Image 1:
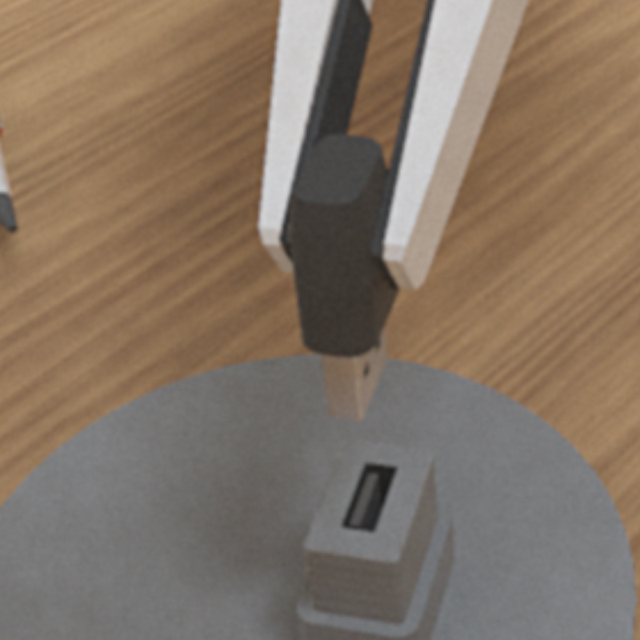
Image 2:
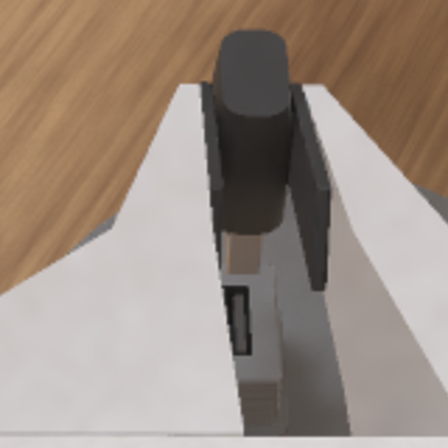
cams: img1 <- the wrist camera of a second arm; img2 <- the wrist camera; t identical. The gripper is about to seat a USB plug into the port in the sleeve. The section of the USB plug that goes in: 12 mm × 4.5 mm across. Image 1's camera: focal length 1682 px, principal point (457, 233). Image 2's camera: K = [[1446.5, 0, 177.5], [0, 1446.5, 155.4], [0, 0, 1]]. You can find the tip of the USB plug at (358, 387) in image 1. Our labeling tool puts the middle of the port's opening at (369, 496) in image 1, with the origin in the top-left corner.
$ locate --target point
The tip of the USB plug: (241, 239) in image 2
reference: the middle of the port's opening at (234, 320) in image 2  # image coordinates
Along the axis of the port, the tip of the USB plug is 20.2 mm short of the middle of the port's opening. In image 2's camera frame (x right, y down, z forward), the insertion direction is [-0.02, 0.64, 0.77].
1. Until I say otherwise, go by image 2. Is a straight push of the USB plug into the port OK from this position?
Yes. It's lined up and straight, so slide it straight in.

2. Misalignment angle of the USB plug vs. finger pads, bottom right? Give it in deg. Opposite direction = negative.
0

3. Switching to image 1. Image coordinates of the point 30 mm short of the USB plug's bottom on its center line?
(340, 198)

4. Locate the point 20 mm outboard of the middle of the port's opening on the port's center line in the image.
(358, 388)

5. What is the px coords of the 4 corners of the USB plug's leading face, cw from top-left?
(354, 354), (388, 359), (361, 422), (327, 417)

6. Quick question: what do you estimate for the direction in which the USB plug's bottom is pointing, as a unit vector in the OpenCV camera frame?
[0.03, 0.79, 0.61]

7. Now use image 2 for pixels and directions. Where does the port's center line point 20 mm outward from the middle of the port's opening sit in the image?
(241, 240)

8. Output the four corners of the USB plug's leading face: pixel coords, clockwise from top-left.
(224, 204), (256, 204), (259, 276), (226, 275)

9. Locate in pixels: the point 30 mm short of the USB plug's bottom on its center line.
(253, 95)

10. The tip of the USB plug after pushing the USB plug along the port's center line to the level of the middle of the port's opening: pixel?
(234, 320)

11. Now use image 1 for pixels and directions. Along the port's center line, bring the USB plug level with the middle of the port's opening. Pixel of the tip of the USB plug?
(369, 496)
